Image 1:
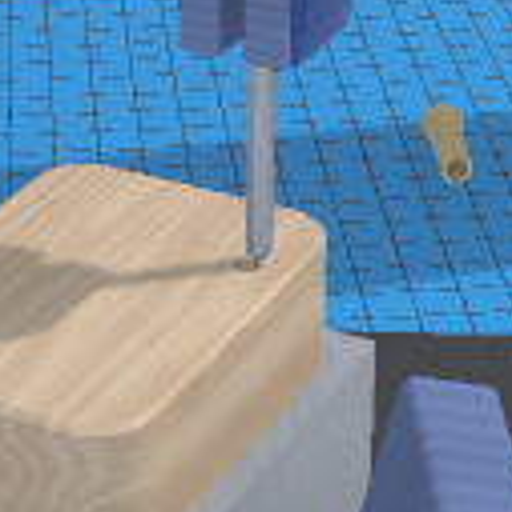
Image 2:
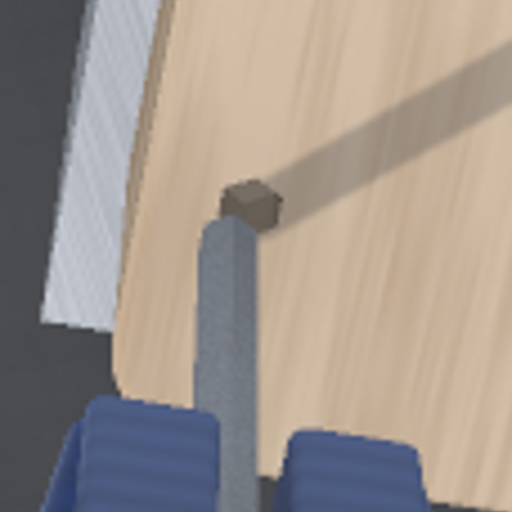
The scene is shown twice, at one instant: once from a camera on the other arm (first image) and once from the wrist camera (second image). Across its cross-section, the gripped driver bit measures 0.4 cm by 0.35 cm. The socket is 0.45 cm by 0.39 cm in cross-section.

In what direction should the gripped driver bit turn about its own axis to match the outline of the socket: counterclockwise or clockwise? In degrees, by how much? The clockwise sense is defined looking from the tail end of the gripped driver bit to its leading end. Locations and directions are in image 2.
0°
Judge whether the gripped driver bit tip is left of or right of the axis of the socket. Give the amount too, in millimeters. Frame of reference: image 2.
1.4 mm left
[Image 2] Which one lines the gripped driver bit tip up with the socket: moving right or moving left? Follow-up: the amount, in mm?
1.4 mm right
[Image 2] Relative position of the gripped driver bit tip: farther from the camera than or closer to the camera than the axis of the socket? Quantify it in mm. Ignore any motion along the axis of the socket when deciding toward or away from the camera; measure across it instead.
1.6 mm farther
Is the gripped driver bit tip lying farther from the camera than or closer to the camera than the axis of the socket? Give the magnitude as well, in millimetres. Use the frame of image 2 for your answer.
1.6 mm farther
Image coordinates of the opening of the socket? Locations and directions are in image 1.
x=247, y=265
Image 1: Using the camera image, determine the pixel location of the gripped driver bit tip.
x=259, y=254
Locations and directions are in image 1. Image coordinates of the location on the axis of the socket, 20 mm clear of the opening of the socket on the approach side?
x=248, y=148
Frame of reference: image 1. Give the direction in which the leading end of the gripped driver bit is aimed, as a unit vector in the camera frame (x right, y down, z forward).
[0.02, 0.92, 0.39]
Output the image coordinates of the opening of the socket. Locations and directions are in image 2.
x=249, y=208
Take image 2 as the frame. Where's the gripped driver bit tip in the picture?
x=228, y=239
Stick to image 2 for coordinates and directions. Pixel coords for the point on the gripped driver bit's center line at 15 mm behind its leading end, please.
x=225, y=361
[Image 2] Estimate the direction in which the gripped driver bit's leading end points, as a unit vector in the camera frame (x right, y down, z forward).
[-0.02, -0.41, 0.91]
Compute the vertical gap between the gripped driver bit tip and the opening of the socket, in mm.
1.2
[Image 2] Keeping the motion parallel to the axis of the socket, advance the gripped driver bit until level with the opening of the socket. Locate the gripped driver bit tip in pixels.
x=228, y=230
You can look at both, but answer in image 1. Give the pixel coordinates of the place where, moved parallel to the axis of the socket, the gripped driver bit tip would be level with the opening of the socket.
x=259, y=261
